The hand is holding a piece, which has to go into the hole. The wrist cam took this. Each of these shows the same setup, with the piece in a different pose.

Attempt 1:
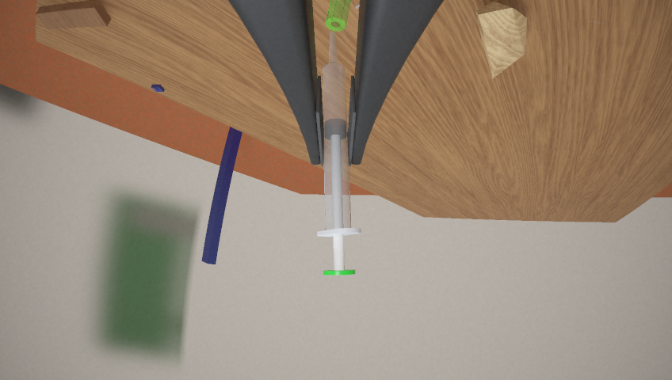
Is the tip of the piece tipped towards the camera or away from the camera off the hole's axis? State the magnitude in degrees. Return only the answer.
away, 3°
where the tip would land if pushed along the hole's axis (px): (334, 26)

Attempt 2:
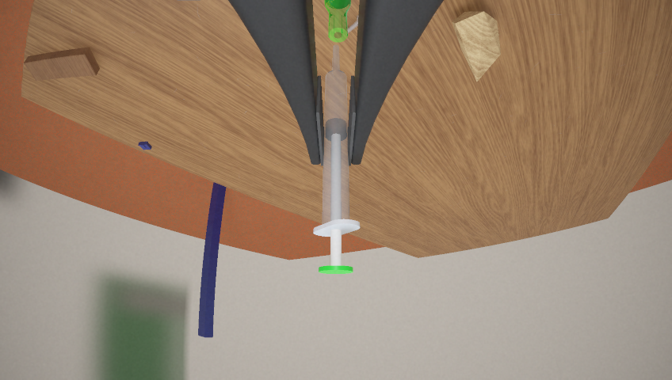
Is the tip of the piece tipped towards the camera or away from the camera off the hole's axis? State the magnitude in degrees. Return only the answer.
0°
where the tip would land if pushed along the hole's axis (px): (336, 35)

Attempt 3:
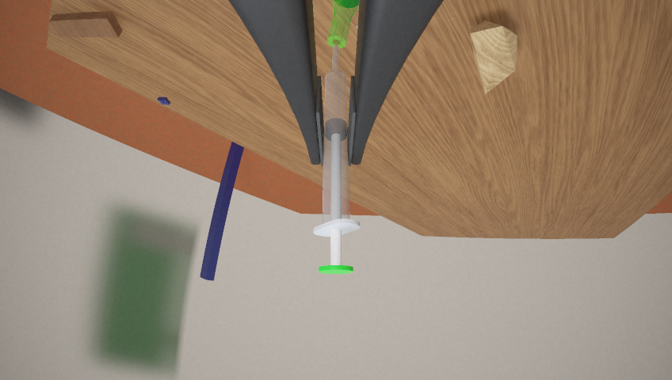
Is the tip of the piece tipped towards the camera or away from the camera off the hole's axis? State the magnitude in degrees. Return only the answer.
away, 9°
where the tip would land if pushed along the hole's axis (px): (338, 38)

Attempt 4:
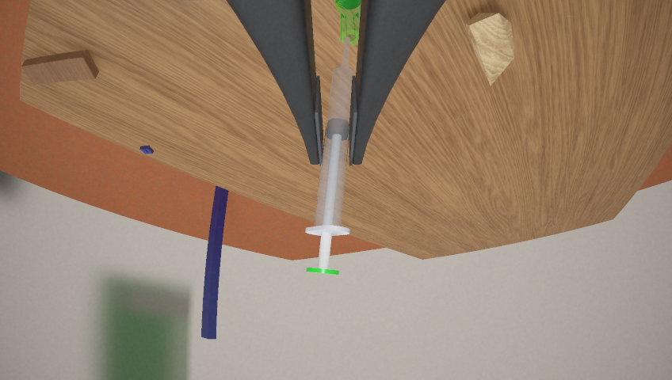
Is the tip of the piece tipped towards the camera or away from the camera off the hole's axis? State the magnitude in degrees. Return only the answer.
towards, 6°
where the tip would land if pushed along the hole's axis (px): (347, 37)

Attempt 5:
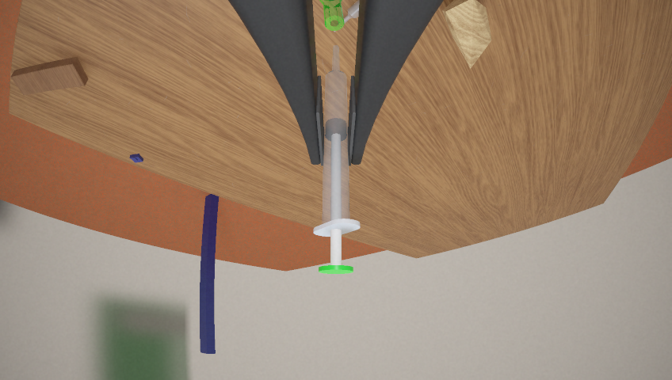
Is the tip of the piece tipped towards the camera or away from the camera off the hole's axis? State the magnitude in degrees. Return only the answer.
towards, 1°
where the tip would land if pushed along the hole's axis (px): (334, 32)

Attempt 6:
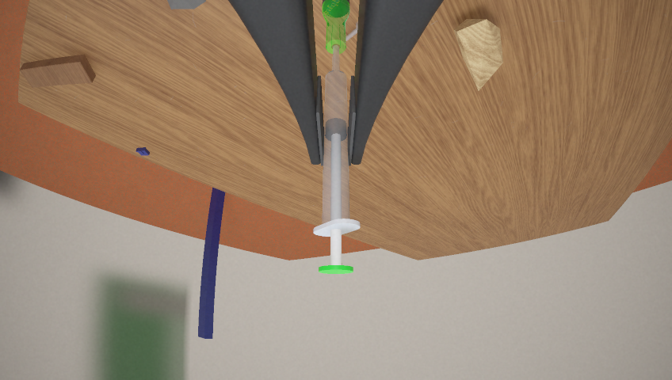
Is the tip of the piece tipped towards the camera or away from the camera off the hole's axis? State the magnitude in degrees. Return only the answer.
0°
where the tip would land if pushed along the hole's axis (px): (336, 47)
